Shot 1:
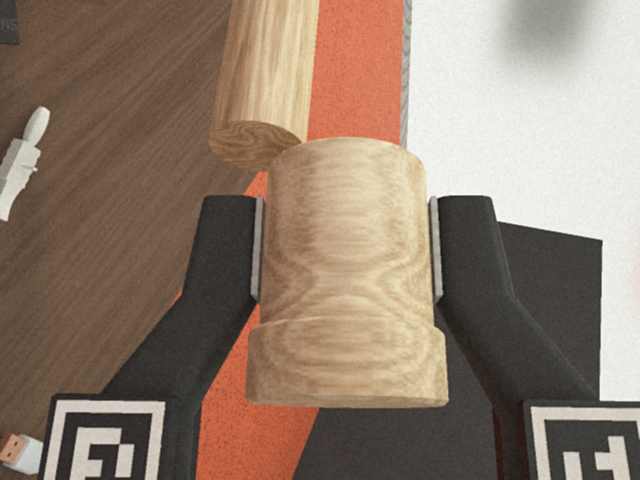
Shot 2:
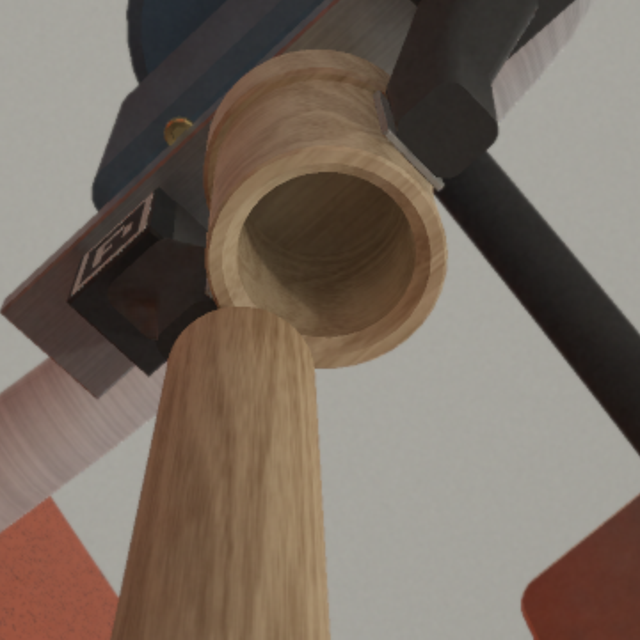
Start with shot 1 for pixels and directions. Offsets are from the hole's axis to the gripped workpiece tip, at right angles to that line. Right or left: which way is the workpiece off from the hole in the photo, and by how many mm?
Left, 15.4 mm
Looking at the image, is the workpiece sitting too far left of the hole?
Yes
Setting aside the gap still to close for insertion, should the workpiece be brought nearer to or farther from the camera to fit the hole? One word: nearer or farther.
farther
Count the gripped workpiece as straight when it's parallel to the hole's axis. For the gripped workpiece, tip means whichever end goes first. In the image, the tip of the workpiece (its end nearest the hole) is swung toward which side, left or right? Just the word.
left
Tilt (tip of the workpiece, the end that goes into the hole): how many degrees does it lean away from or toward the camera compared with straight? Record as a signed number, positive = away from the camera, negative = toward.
-3.2°
